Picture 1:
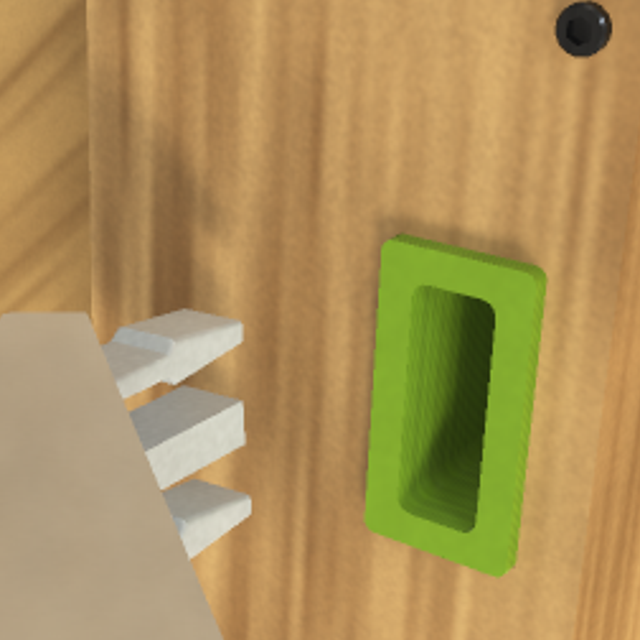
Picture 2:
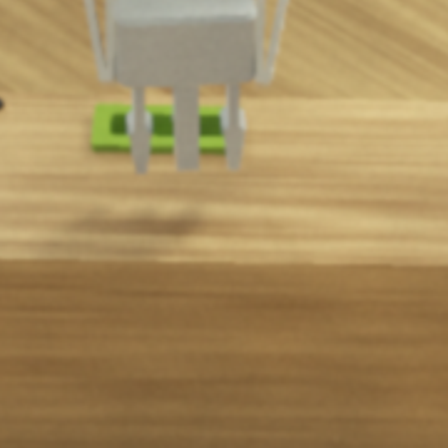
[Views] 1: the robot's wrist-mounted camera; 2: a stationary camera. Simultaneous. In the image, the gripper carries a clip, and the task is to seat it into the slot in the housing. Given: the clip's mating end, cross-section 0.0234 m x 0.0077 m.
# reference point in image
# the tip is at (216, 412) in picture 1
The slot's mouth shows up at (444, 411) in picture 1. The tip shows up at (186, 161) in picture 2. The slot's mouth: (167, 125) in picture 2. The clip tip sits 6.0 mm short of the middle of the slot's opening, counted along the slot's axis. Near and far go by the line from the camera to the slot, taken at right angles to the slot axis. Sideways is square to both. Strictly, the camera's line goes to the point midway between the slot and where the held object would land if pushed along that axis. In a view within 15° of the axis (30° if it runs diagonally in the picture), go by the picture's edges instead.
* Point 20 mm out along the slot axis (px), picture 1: (329, 492)
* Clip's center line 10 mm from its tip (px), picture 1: (152, 446)
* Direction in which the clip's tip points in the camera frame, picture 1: [0.68, -0.31, 0.66]
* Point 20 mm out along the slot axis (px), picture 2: (167, 44)
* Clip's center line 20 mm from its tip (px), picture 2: (185, 80)
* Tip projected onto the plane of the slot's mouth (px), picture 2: (186, 185)
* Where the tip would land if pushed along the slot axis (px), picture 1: (251, 392)

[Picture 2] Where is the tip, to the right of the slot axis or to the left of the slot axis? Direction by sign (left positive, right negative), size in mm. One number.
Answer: -3.9

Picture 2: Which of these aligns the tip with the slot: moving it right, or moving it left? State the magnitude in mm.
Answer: Left, 3.9 mm

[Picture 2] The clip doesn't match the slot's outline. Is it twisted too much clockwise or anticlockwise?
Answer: anticlockwise

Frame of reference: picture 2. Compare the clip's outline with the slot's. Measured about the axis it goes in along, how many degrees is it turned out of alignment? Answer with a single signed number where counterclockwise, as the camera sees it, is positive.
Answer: +5 degrees

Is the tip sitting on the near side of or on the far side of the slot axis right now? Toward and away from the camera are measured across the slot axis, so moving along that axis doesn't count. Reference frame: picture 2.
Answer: Near side

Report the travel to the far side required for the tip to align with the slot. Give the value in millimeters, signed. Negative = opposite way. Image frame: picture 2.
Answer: 22.3

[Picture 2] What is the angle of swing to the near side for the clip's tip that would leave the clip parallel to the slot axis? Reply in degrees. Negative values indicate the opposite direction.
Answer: 3

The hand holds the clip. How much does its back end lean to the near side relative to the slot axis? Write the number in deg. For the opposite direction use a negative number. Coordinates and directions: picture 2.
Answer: 3

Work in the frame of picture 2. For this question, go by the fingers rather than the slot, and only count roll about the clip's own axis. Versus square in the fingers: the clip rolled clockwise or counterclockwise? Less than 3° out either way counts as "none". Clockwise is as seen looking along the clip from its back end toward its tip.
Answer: Counterclockwise
